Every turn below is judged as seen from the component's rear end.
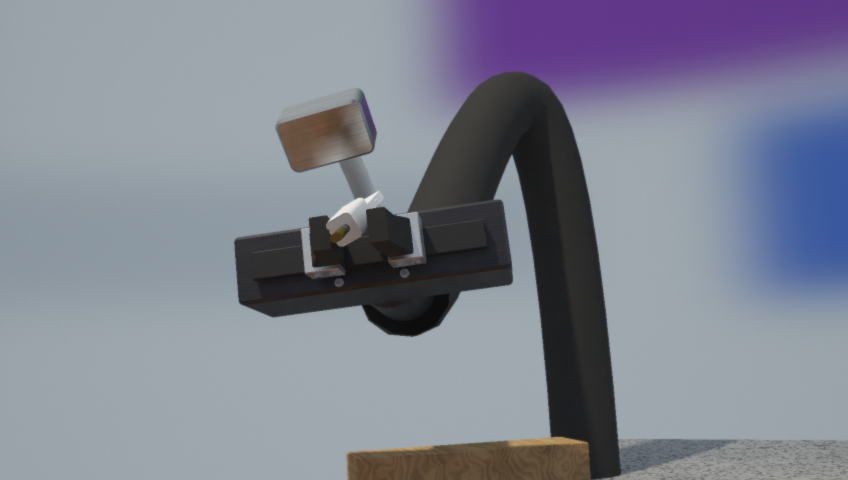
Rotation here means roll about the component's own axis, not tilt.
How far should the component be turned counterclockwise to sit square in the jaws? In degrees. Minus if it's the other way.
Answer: 23.2
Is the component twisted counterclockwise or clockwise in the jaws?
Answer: clockwise
